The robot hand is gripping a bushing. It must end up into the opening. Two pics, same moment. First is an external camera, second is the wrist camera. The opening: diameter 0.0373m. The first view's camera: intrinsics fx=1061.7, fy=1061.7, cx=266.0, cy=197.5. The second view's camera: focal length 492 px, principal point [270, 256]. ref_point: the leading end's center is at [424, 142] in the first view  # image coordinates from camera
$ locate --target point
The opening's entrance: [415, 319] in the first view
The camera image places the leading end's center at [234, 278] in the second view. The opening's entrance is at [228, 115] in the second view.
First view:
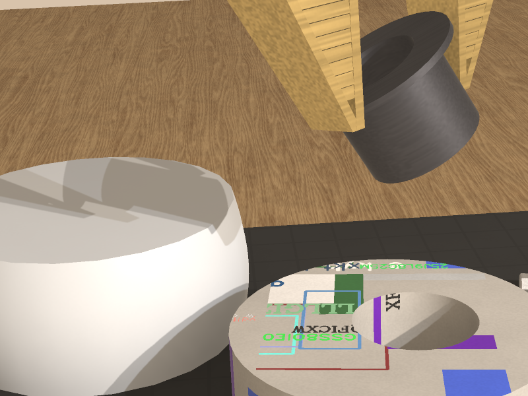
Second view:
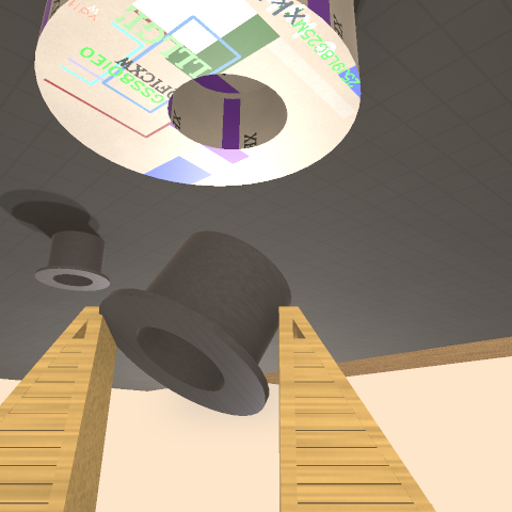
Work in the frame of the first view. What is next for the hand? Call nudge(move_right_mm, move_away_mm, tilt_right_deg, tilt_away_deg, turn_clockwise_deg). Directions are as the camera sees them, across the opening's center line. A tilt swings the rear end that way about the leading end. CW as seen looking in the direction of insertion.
nudge(-2.1, -2.8, 29, 12, 0)
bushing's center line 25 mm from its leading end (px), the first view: [379, 72]
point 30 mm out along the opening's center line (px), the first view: [415, 225]
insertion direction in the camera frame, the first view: [0.04, 0.94, 0.35]
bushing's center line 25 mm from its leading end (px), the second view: [186, 350]
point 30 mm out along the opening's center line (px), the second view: [224, 200]
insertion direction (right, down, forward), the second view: [0.00, -0.93, 0.37]
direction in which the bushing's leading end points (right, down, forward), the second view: [0.43, -0.68, 0.59]
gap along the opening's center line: 53.7 mm
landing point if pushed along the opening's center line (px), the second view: [239, 116]
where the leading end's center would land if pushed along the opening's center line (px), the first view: [422, 315]
